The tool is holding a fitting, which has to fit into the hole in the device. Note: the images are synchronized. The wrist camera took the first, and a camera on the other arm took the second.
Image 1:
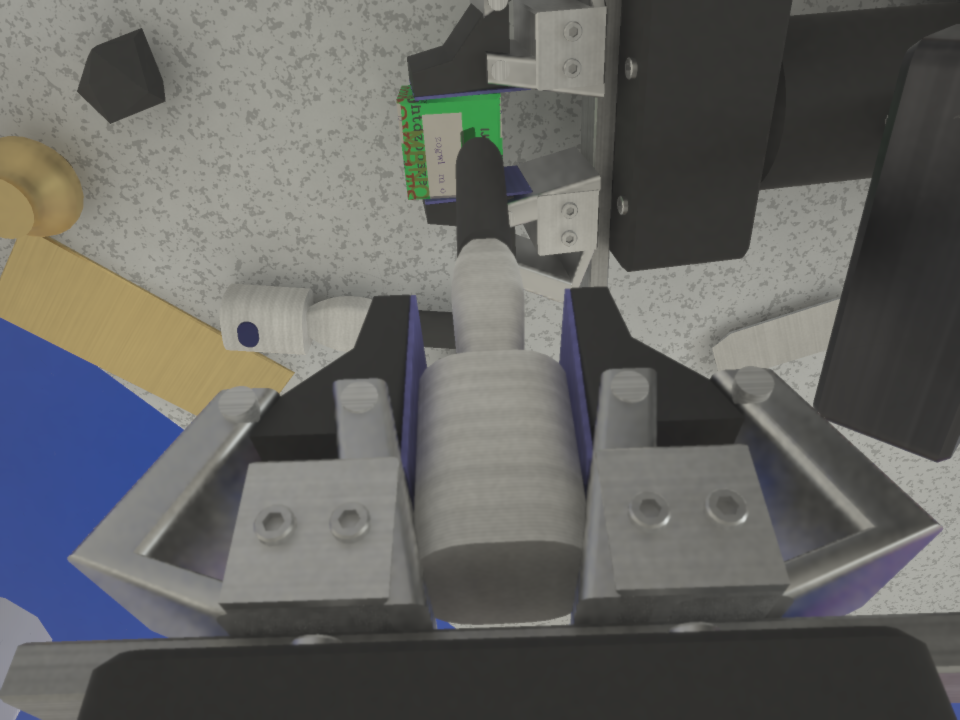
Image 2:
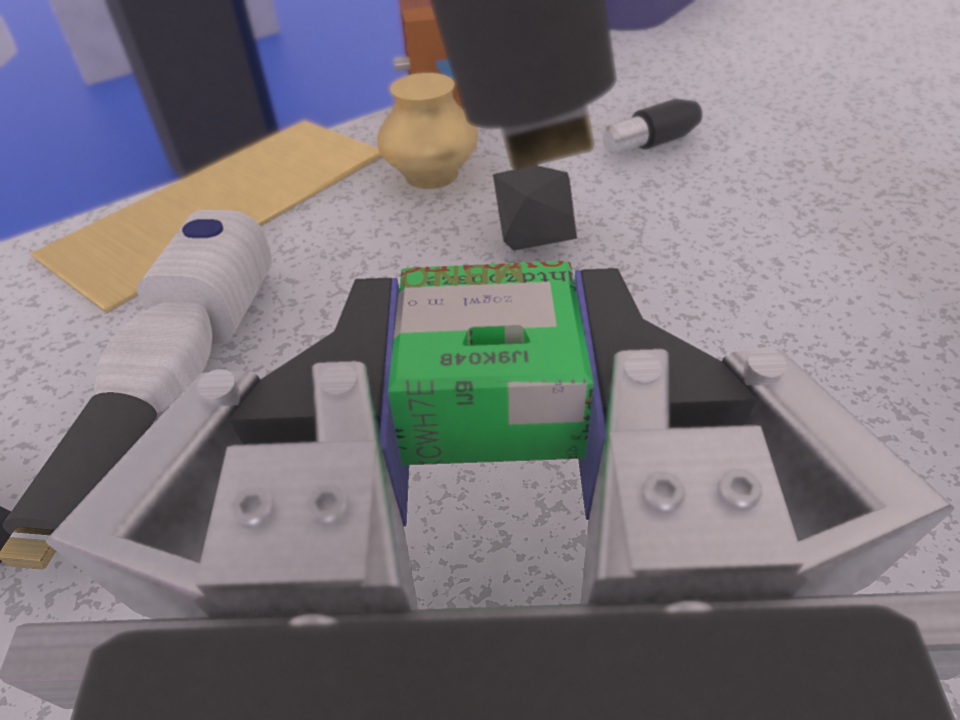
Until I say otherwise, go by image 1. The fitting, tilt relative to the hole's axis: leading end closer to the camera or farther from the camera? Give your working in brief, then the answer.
If it were straight, the fitting would be seen about 17° from end-on
It's seen about 31° from end-on
Its tail end leans 31 - 17 = 14° farther from the camera, so its leading end points closer to the camera
=> Closer

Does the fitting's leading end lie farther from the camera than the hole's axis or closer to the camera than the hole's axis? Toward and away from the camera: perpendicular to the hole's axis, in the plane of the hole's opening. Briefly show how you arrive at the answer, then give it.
Image 1: leading end at (478, 153), hole at (468, 145)
Image 2: leading end at (552, 152), hole at (495, 335)
Let g be the gap along the axis, d the offset away from image 1's camera, and s the offset to the right in image 1
s ≈ 2.4 mm
In image 1 it looks 1.6 mm out along the axis: 0.29 g + 0.96 d - 0.02 s = 1.6
In image 2 it looks 18.5 mm out along the axis: 0.74 g + 0.03 d - 0.67 s = 18.5
Solving: g = 27.4 mm, d = -6.6 mm
=> Closer

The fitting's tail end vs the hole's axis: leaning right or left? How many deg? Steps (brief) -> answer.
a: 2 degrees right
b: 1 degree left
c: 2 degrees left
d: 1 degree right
Leading end at (478, 153)
50 mm back along its center line: (488, 314)
If it were straight, that would be at (480, 254)
The difference has a component of 8.6 px right
At about 6.25 px/mm, that's 8.6 / 6.25 = 1.4 mm
Its tail end leans asin(1.4 / 50) = 2° that way, so its leading end points left
=> a

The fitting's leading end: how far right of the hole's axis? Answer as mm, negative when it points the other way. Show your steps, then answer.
Leading end at (478, 153), hole at (468, 145)
Gap along the axis ≈ 27.2 mm
Pushed straight in, it lands at (478, 119)
Its miss has a component of 9.6 px right
Scale that way ≈ 4.01 px/mm
Offset = 9.6 / 4.01 = 2.4 mm
=> 2.4
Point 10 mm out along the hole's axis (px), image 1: (468, 158)
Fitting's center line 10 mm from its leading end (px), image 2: (530, 57)
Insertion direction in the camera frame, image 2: [0.04, 0.72, 0.69]
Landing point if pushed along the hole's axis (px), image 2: (544, 347)

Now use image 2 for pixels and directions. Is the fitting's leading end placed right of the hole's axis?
Yes

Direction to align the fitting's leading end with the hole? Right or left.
Left
